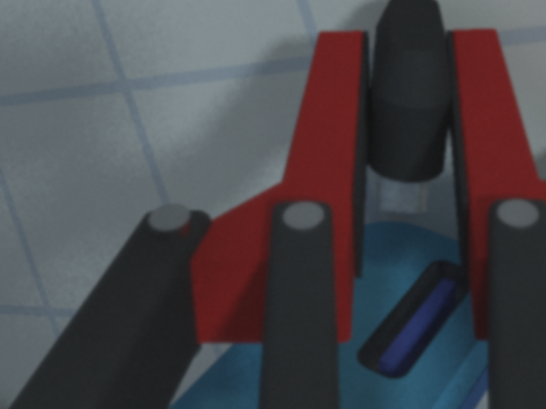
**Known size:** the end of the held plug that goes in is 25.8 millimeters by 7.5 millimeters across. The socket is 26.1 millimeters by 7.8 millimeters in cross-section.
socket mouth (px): (419, 315)
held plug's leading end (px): (400, 166)
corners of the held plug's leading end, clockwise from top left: (378, 123), (422, 126), (427, 216), (375, 211)
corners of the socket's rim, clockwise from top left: (437, 258), (478, 275), (399, 381), (353, 359)
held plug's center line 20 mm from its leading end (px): (412, 44)
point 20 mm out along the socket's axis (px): (423, 204)
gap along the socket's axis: 23.5 mm
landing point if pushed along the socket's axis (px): (397, 294)
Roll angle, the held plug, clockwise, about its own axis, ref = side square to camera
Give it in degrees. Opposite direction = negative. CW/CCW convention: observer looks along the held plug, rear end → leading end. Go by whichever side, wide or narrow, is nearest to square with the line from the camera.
-3.3
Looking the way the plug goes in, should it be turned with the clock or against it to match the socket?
With it
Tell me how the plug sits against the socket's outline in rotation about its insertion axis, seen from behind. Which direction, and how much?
Counterclockwise, 30.1 degrees
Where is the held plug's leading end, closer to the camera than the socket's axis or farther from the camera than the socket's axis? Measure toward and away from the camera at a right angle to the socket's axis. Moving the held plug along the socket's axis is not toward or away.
farther
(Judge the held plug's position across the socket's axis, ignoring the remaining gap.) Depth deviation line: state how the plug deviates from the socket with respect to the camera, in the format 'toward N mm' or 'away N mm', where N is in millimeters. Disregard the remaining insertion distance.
away 4.4 mm
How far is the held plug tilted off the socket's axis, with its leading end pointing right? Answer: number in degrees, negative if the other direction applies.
-3.7
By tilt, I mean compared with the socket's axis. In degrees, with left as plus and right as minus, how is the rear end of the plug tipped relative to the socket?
-3.7°
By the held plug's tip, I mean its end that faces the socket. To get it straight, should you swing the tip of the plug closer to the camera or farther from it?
farther
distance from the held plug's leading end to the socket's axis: 5.6 mm
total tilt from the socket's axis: 5.5 degrees
